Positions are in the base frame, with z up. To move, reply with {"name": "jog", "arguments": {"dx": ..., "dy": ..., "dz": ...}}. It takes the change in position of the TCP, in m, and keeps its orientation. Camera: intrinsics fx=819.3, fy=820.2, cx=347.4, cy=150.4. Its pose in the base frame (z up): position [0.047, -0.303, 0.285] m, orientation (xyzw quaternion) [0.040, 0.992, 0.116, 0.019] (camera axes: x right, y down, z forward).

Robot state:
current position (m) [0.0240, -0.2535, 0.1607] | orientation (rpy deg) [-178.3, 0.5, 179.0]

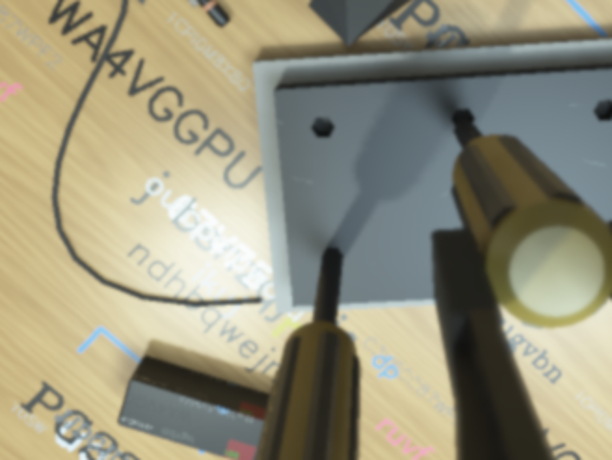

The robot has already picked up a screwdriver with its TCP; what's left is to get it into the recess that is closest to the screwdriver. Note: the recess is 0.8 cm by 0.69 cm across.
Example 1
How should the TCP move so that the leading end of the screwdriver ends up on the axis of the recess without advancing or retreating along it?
{"name": "jog", "arguments": {"dx": 0.0001, "dy": -0.0033, "dz": 0.0000}}
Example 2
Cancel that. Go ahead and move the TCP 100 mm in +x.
{"name": "jog", "arguments": {"dx": 0.1000, "dy": 0.0000, "dz": 0.0000}}
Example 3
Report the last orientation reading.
[-178.3, 0.5, 179.0]
